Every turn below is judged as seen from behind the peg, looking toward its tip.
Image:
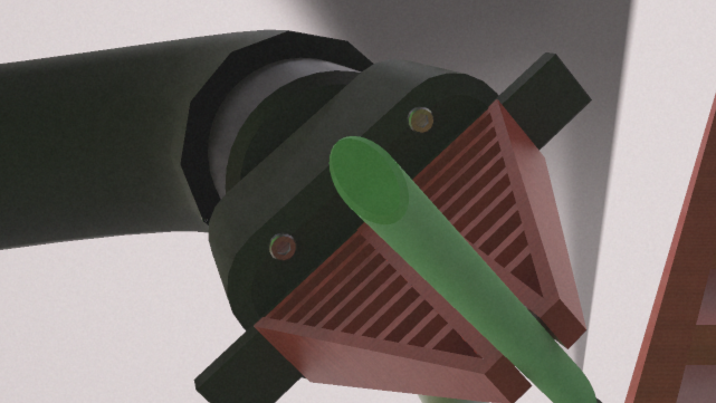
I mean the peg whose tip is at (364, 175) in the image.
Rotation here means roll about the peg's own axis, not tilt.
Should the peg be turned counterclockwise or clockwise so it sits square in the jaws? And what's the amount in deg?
clockwise, 5°
